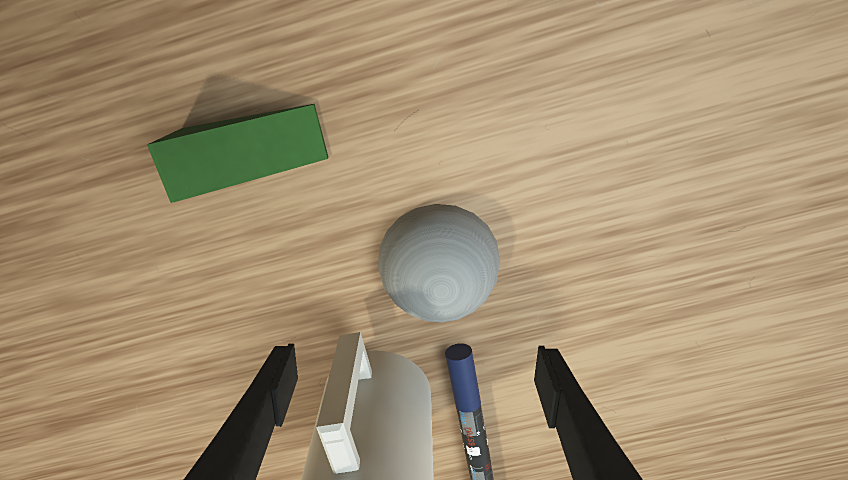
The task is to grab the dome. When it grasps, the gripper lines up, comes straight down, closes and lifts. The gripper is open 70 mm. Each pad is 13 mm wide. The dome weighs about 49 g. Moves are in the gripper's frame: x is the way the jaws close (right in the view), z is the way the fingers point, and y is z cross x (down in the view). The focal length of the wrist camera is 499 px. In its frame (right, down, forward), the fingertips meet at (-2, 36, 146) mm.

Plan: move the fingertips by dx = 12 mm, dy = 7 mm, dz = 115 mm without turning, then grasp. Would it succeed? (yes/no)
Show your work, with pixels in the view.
Open fingertips: (373, 228) and (511, 230)
Their height above the table: 18 mm
Way in: clear.
The fingers overlap it by 10 mm from their tips.
They meet a corner or a slope.
That's too steep for friction to hold.
Answer: no
